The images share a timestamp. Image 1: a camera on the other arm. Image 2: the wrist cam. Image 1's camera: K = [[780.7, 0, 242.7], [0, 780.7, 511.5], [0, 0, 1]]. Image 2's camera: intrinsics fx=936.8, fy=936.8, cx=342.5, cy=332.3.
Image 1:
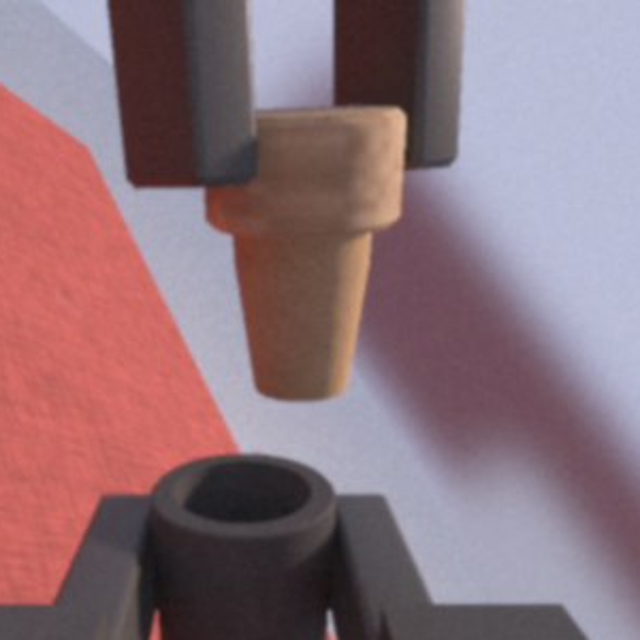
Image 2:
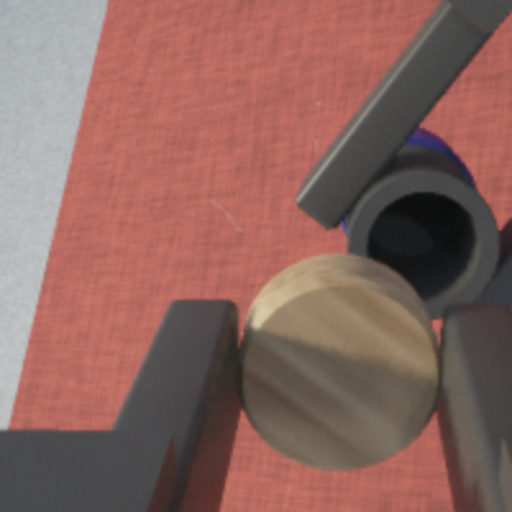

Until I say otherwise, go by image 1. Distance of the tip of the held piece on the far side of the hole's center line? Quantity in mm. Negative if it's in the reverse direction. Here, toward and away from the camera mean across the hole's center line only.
15.1

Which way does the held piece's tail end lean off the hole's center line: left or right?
left

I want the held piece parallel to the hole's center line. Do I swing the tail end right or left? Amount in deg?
right, 2 deg

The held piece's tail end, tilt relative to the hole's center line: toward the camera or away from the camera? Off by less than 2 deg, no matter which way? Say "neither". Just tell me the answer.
neither
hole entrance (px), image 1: (243, 490)
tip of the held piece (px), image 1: (300, 385)
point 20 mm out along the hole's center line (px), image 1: (242, 363)
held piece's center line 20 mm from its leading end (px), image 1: (301, 258)
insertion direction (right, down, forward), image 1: [0.00, 0.88, 0.48]
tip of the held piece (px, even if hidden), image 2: (333, 297)
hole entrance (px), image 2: (423, 248)
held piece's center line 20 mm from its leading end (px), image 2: (336, 333)
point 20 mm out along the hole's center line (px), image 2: (433, 276)
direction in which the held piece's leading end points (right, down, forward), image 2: [-0.03, -0.32, 0.95]
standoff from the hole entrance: 11.6 mm
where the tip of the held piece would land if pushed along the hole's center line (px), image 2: (334, 279)
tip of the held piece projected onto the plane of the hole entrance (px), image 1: (298, 450)
